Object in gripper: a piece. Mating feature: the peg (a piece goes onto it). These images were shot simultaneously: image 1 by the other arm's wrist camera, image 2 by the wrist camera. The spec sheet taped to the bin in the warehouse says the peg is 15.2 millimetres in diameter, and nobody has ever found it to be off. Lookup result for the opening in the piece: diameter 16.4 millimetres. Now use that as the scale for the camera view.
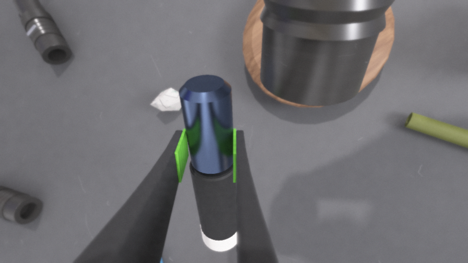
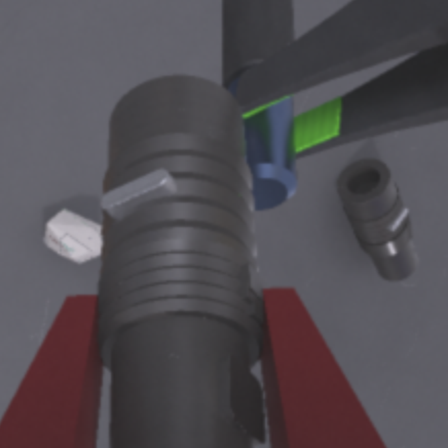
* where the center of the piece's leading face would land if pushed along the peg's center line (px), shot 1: (307, 82)
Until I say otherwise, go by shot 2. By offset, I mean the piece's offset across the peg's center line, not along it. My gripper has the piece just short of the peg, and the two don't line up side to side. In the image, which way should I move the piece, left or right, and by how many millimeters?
Right, 17.5 mm
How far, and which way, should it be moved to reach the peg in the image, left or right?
17.5 mm right
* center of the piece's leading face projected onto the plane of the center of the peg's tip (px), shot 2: (175, 123)
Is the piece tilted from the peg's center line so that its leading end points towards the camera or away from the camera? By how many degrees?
3 deg away
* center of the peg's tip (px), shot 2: (261, 194)
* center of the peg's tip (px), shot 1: (204, 83)
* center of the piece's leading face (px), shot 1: (308, 78)
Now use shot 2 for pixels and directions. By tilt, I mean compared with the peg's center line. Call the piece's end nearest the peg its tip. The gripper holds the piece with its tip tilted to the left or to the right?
The tip is tilted to the left.
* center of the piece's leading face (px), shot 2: (175, 126)
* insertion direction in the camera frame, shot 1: [0.03, 0.80, 0.60]
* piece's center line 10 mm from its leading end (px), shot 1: (315, 43)
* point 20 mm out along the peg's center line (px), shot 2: (263, 271)
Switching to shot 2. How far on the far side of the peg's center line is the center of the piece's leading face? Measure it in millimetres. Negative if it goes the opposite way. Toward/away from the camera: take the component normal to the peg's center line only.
-22.8
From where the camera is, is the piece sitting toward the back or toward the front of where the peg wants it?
front
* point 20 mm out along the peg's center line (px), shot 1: (195, 5)
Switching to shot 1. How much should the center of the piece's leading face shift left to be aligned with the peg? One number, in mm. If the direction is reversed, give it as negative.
28.7
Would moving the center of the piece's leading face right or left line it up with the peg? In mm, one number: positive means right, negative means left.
-28.7
